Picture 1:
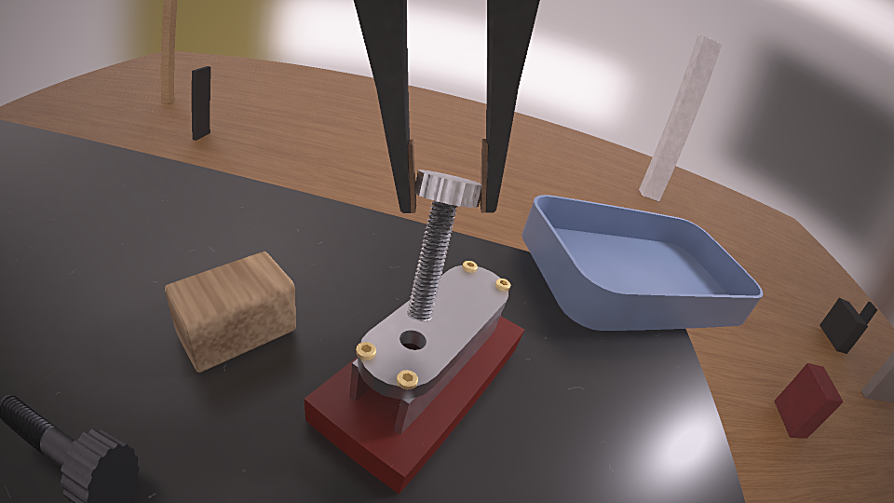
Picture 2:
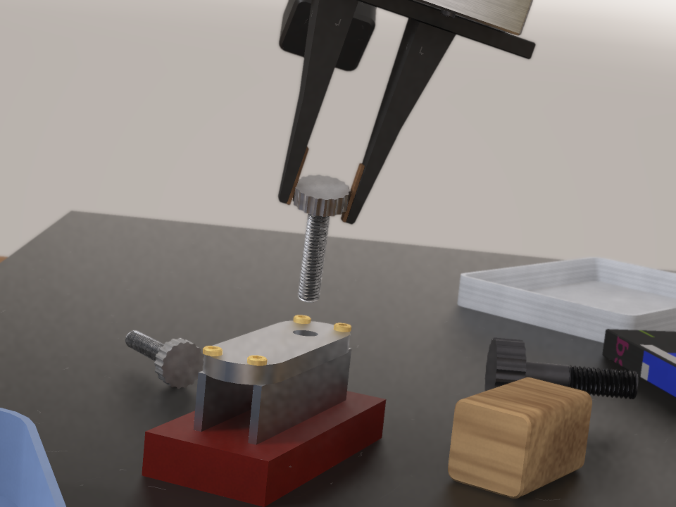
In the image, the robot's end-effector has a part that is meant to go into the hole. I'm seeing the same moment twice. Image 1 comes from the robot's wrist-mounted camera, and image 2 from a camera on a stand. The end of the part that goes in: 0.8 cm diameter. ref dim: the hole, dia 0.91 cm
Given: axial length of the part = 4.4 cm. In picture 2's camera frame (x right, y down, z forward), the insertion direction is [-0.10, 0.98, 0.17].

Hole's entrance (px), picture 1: (413, 339)
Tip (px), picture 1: (419, 316)
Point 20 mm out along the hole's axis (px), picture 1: (423, 294)
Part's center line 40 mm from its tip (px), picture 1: (448, 189)
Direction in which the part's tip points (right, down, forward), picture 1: [-0.22, 0.94, 0.24]
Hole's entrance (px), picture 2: (305, 333)
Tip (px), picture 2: (308, 297)
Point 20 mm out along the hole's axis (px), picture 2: (310, 278)
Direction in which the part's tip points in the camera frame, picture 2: [-0.12, 0.87, 0.47]
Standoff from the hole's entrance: 12.6 mm
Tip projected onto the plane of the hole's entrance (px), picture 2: (304, 332)
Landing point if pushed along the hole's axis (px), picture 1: (412, 343)
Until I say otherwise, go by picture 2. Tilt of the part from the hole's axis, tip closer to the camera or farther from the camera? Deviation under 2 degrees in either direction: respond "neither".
Farther
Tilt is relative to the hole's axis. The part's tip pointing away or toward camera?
away
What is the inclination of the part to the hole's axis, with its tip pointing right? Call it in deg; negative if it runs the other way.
-1
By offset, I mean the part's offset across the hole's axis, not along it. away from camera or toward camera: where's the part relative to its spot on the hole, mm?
away from camera, 1.7 mm
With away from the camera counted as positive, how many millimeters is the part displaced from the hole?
1.7 mm
